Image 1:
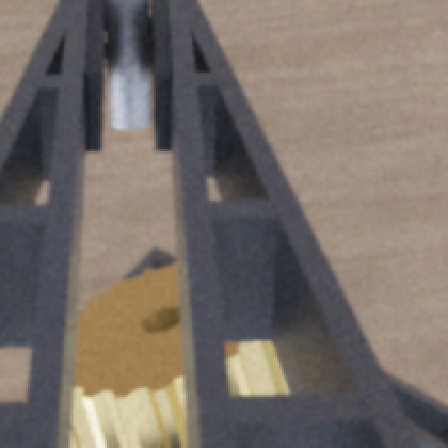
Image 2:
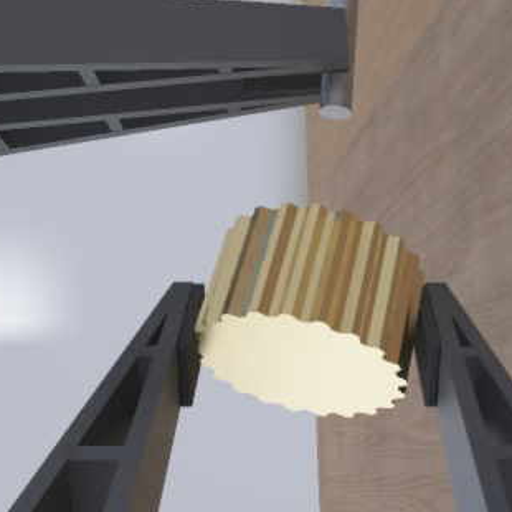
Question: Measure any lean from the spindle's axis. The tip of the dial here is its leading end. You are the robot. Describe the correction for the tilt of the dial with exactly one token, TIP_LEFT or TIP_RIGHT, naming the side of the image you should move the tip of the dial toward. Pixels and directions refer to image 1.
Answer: TIP_RIGHT

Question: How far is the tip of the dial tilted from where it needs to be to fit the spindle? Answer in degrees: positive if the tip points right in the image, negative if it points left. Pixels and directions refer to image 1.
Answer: -15°

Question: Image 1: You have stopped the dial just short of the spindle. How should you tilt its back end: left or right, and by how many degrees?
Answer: Left, 15°

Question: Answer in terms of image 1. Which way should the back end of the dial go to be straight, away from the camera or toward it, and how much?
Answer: Away from the camera, 9 degrees.

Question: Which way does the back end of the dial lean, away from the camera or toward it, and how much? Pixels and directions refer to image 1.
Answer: Toward the camera, 9 degrees.

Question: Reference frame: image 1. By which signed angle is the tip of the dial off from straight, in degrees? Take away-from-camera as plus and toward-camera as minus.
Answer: +9°

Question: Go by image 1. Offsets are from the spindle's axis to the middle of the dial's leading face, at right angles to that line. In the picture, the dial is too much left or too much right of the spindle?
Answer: Too much right

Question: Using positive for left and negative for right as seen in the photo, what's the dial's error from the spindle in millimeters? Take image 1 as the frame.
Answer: -4 mm

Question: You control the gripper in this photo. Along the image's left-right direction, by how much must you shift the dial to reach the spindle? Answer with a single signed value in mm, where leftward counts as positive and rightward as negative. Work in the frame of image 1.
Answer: +4 mm
